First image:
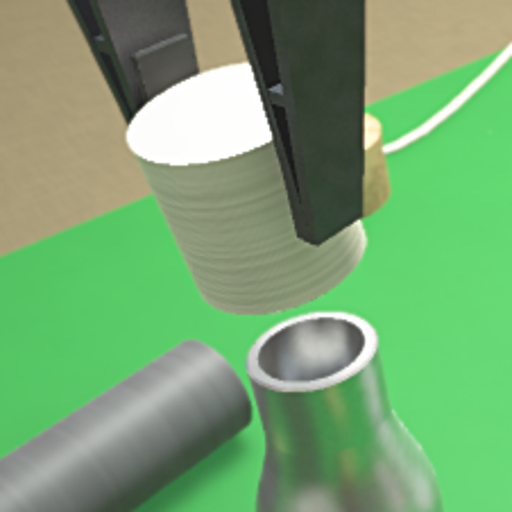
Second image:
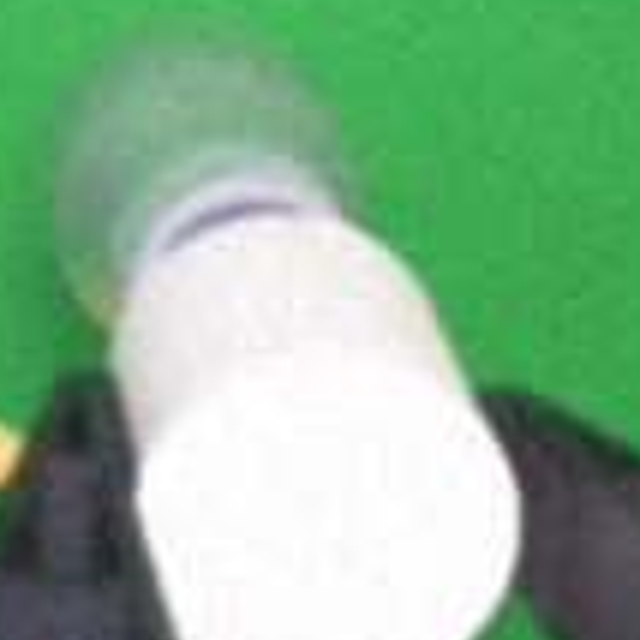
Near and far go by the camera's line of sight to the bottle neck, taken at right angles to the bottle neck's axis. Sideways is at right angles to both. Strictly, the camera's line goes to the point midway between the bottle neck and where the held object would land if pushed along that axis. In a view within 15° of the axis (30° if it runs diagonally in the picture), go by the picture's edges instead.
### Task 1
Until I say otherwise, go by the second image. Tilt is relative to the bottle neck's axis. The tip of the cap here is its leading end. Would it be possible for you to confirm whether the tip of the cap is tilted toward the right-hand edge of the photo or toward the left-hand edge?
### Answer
It is tilted toward the right-hand edge.

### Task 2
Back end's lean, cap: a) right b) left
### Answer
b

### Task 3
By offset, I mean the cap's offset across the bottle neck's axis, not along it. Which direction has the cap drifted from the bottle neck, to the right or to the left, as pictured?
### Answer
It has drifted to the left.

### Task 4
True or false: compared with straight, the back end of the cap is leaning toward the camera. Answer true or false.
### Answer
false
